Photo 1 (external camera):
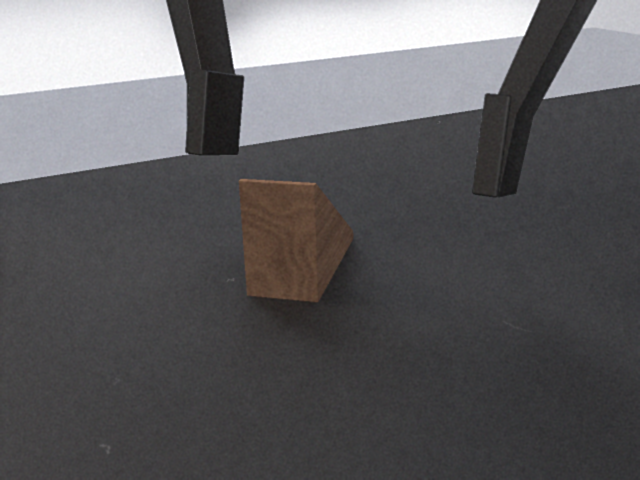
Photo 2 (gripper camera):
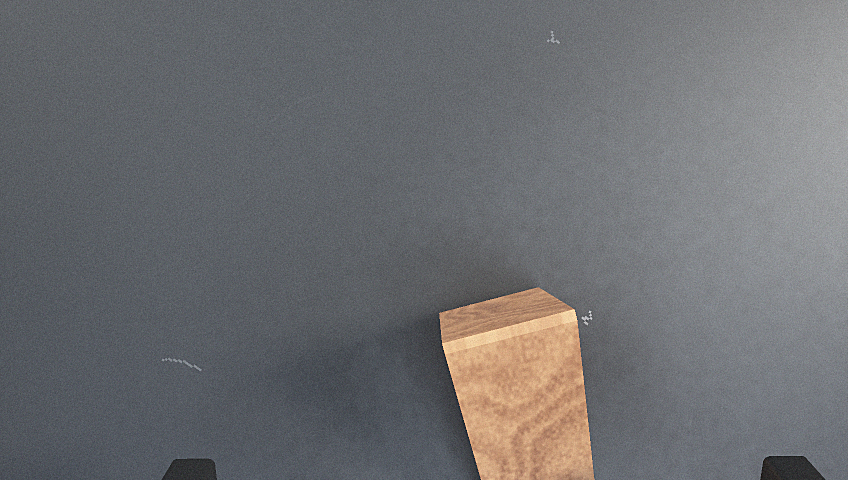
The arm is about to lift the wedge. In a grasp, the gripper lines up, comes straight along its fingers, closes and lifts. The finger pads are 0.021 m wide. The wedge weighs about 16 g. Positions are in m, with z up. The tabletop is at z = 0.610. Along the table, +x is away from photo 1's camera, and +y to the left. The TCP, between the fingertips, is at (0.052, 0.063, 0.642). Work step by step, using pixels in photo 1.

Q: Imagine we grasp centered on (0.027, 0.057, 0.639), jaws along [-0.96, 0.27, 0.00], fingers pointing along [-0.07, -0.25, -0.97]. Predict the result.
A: Open fingertips: (318, 271) and (393, 158)
Their height above the table: 0.029 m
Way in: clear.
The fingers overlap it by 0.012 m from their tips.
They only catch its edge, so the first finger pushes it aside.
Answer: A finger catches its edge, and pushes it aside.
